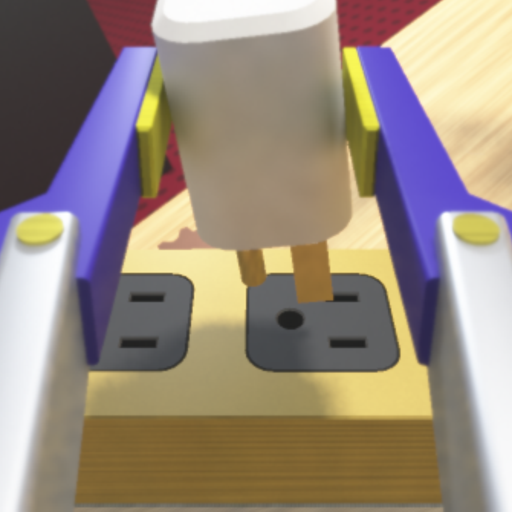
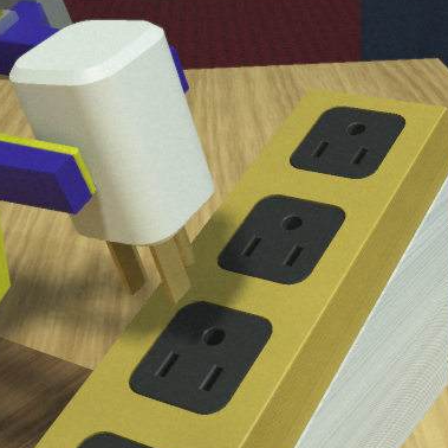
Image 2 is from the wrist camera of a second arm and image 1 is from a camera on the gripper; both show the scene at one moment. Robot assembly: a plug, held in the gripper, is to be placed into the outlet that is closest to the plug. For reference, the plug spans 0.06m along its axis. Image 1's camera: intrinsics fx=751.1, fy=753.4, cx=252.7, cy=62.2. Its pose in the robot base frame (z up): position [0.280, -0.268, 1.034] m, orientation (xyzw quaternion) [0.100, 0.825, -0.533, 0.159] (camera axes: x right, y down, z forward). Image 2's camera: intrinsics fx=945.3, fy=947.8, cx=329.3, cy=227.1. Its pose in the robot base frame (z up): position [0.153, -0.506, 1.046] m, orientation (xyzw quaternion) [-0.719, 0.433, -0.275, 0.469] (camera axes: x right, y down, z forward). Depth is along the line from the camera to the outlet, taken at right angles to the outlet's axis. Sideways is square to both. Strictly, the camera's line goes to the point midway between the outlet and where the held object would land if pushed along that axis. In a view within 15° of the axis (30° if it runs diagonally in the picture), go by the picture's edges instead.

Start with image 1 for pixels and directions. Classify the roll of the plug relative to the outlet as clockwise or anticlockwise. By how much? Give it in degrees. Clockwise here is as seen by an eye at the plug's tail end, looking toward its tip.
0°
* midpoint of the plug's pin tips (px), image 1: (285, 276)
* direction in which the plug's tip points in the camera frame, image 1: [0.13, 0.86, 0.49]
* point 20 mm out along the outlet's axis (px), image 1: (322, 238)
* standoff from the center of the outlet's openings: 17 mm
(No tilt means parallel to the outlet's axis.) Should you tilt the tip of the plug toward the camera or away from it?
toward
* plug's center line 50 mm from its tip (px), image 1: (250, 39)
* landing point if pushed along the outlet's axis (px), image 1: (284, 345)
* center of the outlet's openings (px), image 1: (319, 318)
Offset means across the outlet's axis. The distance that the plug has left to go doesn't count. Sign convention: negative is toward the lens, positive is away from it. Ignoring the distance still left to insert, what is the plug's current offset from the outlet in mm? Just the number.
-8
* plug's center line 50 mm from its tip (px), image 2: (99, 87)
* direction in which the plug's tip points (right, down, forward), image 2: [0.21, 0.81, 0.55]
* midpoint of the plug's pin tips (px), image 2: (172, 278)
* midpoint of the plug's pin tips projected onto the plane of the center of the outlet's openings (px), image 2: (192, 324)
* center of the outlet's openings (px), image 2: (201, 354)
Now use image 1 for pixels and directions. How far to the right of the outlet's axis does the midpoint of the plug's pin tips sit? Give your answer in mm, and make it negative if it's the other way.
-7
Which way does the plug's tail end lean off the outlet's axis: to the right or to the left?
left
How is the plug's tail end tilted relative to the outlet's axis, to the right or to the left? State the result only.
left
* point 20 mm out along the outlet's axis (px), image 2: (176, 298)
